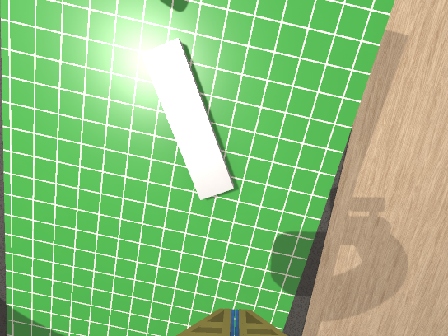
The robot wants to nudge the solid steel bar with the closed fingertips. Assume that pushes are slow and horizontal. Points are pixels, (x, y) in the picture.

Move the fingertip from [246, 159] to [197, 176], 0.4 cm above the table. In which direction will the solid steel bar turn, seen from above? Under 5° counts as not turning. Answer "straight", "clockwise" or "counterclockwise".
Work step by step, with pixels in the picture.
In the picture, it goes mostly left.
The center of mass is at [191, 125].
The push's line passes below the center of mass.
Pushing left, below the center of mass, turns it clockwise.
Answer: clockwise
